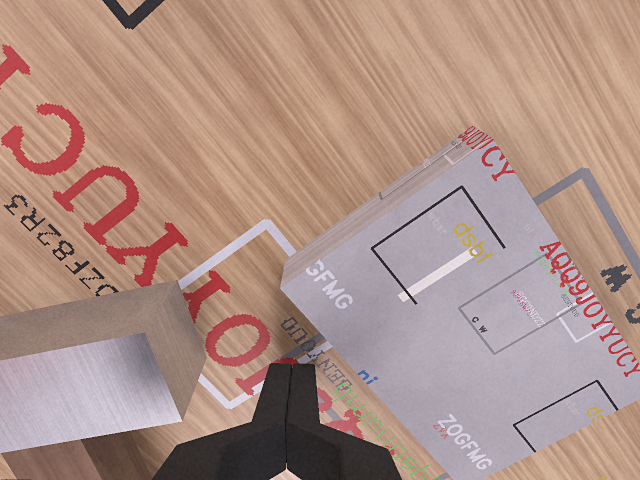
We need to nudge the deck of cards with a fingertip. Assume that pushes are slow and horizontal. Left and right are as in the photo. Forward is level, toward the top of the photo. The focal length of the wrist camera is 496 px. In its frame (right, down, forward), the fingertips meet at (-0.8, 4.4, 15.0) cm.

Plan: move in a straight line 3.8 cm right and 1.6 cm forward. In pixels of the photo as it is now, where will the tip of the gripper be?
(421, 343)

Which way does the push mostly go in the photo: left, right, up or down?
right

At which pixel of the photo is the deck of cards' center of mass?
(466, 323)

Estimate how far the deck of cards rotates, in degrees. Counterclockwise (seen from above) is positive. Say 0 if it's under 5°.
0
